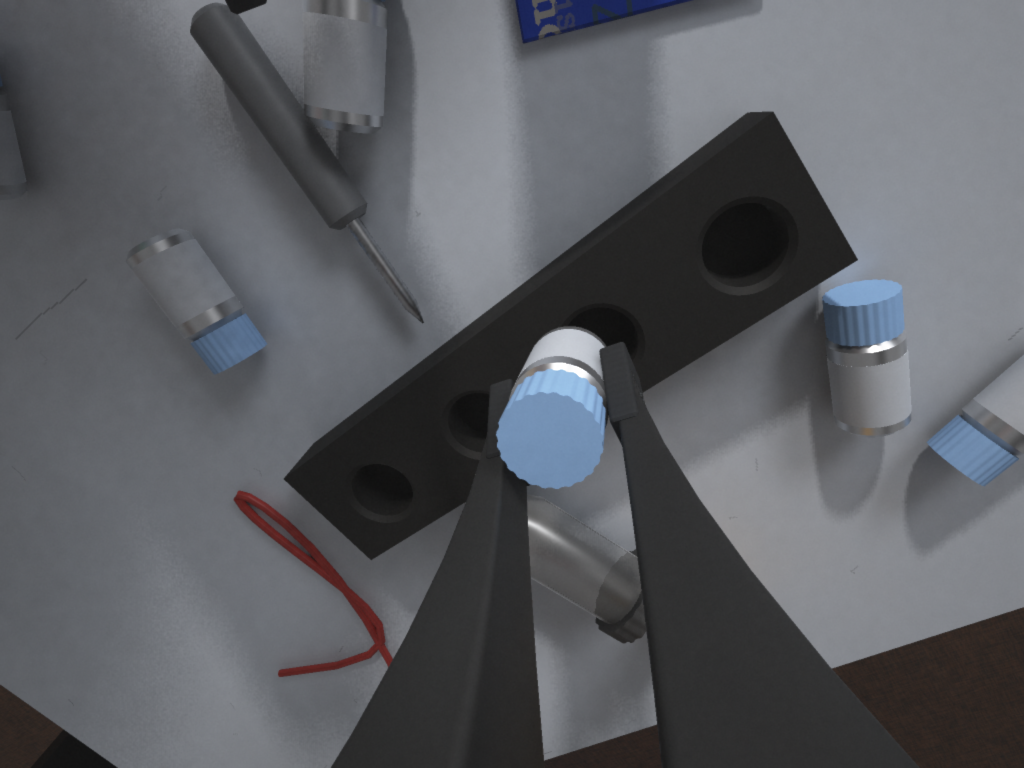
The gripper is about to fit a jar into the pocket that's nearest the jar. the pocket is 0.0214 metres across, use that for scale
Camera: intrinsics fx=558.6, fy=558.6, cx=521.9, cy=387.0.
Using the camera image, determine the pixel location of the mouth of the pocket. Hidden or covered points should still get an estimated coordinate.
[600, 345]

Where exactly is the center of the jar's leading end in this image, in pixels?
[571, 363]

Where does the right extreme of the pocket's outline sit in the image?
[638, 345]

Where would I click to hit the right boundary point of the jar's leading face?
[604, 364]

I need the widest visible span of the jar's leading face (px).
65 px

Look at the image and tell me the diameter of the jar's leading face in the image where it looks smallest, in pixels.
61 px

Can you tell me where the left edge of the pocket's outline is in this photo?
[562, 345]

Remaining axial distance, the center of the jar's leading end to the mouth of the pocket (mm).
20.4 mm

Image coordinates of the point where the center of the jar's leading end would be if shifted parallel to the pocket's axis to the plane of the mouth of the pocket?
[573, 335]

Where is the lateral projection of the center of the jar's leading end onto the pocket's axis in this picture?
[601, 375]

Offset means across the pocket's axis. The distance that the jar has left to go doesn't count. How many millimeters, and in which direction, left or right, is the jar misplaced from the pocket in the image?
7.6 mm, left

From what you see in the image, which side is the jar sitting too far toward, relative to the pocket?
The left

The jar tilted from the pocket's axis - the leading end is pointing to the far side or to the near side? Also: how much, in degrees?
Far side, 4.2 deg

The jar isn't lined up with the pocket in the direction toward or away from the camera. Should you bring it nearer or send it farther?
Farther
